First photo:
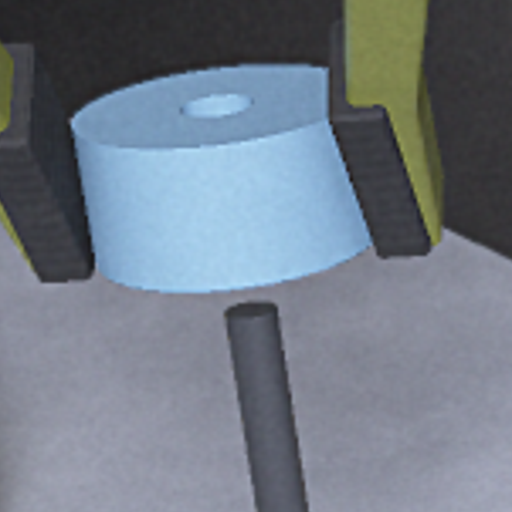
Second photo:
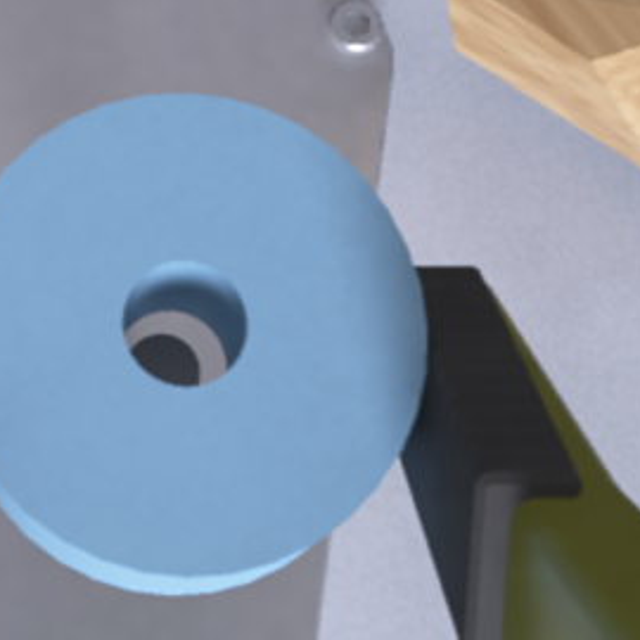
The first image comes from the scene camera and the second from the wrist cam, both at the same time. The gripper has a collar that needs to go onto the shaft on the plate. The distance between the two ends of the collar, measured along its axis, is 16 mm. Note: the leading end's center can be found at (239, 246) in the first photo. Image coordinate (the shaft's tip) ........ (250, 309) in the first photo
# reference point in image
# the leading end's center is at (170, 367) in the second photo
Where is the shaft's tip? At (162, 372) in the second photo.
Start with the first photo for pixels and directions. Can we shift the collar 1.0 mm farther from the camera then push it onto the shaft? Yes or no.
Yes. It's already straight, so go ahead.
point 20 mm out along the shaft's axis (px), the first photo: (223, 140)
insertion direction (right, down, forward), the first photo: [0.08, 0.90, 0.42]
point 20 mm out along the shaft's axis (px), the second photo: (178, 320)
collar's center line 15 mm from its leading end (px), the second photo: (183, 327)
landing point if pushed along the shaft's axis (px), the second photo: (164, 385)
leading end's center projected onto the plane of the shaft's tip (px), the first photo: (250, 312)
